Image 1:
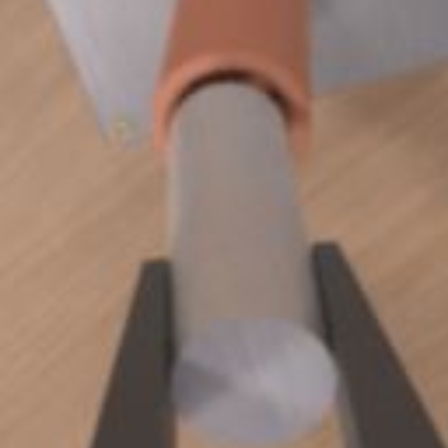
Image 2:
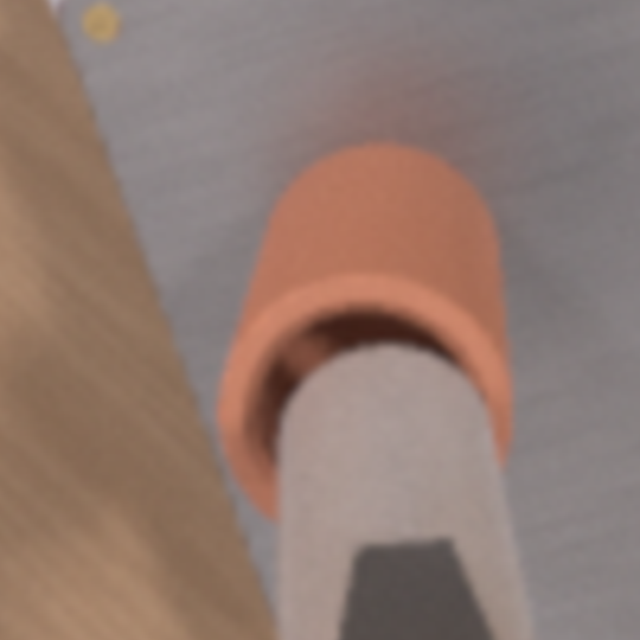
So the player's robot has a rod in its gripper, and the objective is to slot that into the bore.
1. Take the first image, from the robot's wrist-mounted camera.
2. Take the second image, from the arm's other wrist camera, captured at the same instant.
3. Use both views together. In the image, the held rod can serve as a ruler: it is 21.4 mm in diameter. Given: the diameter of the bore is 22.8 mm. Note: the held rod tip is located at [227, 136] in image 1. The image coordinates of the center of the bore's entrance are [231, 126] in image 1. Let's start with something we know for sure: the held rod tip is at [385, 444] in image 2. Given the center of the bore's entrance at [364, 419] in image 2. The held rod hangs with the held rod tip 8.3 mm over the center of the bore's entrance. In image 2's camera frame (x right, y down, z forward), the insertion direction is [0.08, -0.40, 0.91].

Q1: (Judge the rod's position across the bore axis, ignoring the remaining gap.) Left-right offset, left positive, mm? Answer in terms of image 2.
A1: -2.3 mm
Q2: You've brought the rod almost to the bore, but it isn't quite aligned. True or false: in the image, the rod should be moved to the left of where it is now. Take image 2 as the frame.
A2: True
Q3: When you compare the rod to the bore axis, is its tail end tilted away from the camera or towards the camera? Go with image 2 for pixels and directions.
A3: away
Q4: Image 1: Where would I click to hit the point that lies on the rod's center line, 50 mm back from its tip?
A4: [242, 284]
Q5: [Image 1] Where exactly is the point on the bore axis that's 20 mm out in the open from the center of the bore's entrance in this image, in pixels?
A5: [225, 181]
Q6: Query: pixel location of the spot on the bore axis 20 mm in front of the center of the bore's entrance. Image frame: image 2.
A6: [357, 489]
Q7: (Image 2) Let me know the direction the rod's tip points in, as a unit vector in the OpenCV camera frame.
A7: [0.01, -0.49, 0.87]
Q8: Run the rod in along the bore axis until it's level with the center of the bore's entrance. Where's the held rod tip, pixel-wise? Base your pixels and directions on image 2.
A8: [387, 417]
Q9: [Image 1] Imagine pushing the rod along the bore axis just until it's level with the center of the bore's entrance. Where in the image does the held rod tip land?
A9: [229, 115]
